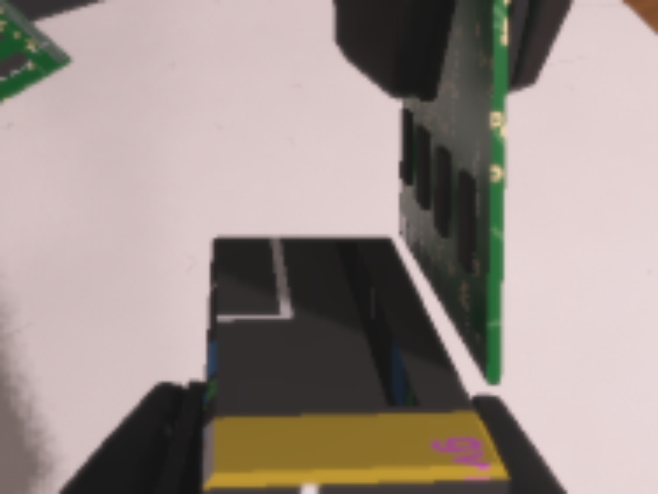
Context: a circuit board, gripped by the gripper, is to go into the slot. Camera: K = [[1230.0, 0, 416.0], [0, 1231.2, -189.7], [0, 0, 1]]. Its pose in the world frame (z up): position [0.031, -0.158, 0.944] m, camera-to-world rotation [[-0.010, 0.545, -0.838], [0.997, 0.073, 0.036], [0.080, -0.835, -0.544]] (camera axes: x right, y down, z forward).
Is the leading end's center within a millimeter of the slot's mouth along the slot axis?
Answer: yes
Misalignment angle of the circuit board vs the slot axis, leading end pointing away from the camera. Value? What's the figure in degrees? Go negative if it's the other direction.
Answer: 0
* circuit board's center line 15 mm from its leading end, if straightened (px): x=445, y=181
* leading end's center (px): x=440, y=296
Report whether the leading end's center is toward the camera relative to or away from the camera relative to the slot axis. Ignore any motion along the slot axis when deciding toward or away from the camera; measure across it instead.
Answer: away
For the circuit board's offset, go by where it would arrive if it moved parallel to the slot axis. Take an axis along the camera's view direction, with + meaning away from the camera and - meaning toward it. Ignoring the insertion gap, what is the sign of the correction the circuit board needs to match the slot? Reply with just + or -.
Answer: -
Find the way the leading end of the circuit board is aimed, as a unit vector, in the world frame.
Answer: [0.60, 0.05, -0.80]
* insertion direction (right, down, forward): [-0.04, 1.00, -0.07]
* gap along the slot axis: 0 mm
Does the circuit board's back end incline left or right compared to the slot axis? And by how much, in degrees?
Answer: 1 degree left
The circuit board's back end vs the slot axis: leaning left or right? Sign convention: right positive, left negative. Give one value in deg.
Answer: -1
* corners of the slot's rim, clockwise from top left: x=335, y=242, x=357, y=241, x=419, y=406, x=387, y=407
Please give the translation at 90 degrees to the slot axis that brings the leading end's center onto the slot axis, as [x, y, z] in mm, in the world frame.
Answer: [4.0, -9.5, 2.7]
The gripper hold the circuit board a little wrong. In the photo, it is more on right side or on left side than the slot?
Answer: Right side
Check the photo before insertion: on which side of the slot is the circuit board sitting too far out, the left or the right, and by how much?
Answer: The right, 9 mm
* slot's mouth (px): x=369, y=308
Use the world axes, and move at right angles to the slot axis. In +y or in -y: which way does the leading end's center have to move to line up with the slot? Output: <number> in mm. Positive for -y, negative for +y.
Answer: 9
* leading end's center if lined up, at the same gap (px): x=369, y=306
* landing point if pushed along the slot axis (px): x=440, y=298
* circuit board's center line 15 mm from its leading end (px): x=443, y=181
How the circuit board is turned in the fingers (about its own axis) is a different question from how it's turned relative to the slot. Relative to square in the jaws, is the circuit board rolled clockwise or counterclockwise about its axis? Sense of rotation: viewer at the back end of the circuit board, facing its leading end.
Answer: clockwise
